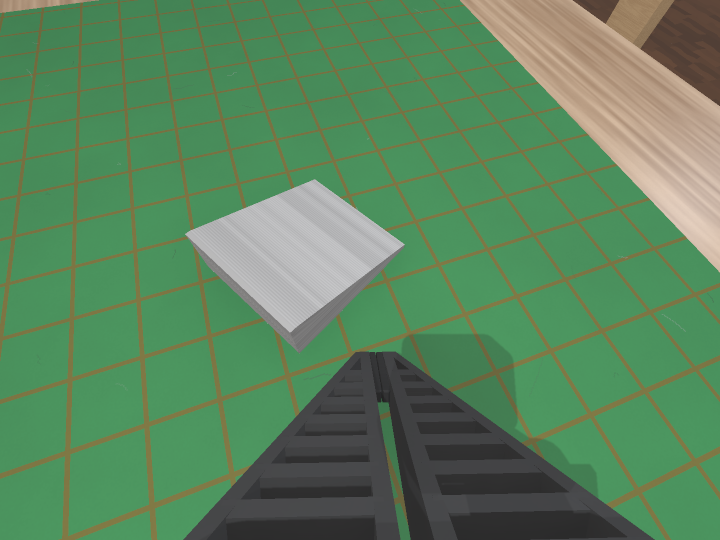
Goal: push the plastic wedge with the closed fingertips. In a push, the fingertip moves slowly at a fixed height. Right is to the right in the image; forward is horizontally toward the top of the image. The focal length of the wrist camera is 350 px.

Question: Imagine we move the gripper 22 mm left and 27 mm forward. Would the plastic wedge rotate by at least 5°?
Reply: No

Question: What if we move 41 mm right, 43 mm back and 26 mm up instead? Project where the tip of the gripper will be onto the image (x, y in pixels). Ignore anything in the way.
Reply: [549, 503]

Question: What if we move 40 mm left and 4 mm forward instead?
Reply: [268, 344]
